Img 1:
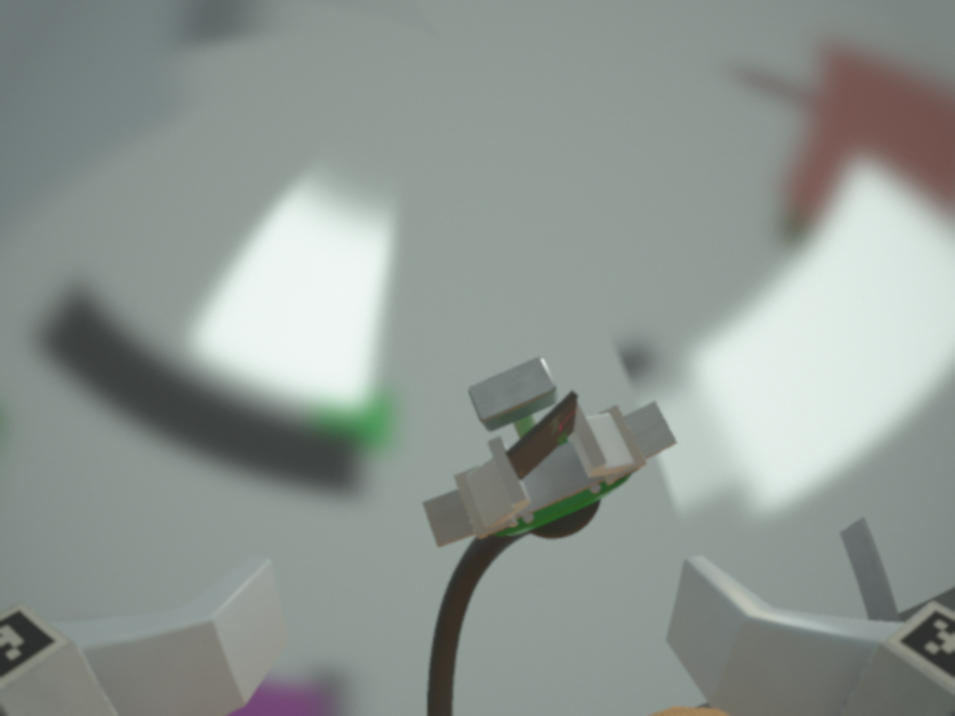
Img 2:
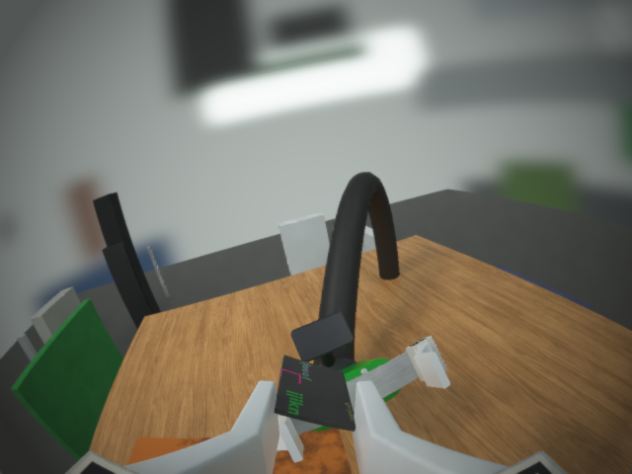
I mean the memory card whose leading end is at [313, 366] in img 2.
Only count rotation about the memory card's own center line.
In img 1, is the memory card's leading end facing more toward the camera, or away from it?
toward
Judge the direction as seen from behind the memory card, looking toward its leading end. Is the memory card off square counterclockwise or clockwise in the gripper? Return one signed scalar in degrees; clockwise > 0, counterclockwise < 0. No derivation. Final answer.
20
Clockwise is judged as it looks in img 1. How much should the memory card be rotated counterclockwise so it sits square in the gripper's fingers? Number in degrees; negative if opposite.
-20
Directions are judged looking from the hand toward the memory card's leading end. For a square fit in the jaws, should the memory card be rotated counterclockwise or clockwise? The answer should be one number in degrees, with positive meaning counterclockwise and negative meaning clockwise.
20
